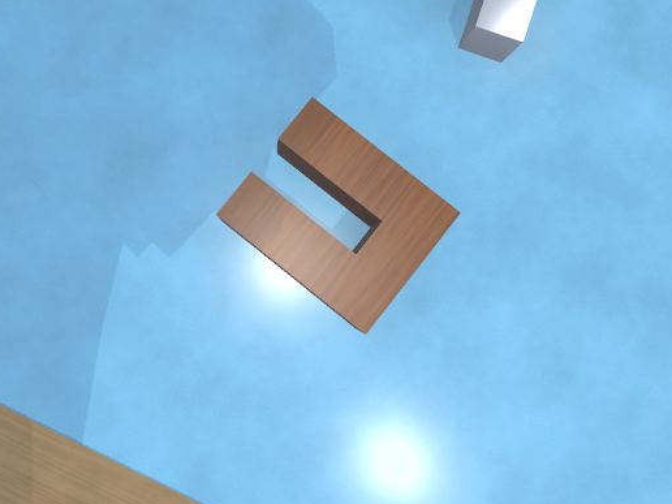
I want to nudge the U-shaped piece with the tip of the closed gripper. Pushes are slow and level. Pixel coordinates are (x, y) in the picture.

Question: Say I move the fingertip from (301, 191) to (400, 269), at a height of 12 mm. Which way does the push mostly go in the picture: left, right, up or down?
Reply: right

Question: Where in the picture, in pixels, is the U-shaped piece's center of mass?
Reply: (339, 221)

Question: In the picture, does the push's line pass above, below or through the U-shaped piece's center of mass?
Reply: Through it

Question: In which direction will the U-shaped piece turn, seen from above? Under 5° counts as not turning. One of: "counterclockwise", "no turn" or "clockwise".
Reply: no turn
